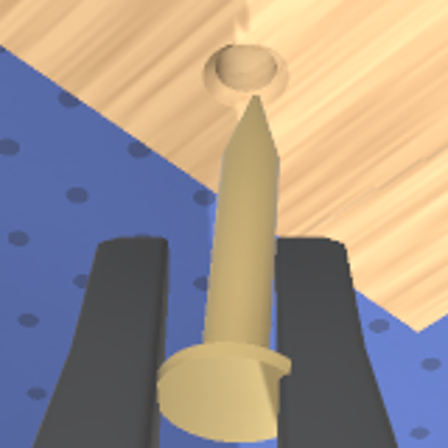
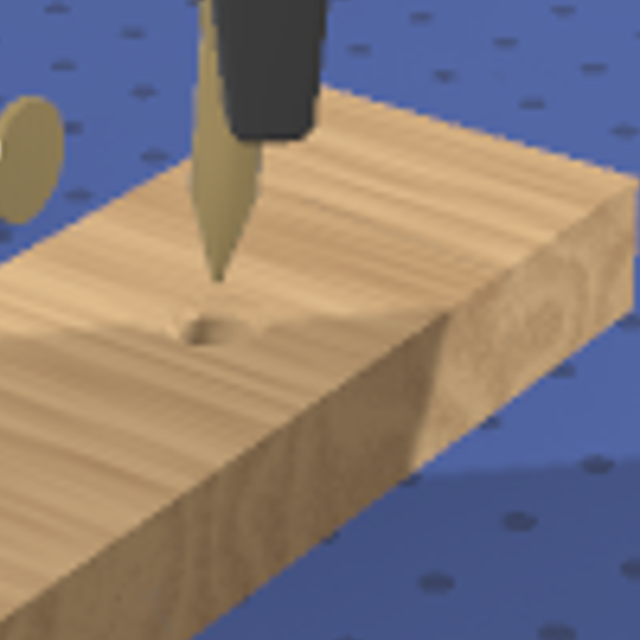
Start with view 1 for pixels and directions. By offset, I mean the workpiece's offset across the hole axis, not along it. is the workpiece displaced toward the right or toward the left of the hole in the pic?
toward the right

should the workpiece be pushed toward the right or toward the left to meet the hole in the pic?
toward the left

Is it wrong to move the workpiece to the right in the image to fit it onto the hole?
Yes

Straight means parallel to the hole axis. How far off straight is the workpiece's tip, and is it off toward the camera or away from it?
4°, toward the camera

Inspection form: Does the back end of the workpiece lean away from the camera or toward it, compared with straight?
The back end leans 4° away from the camera.

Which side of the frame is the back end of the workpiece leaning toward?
Left

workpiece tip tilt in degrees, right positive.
3
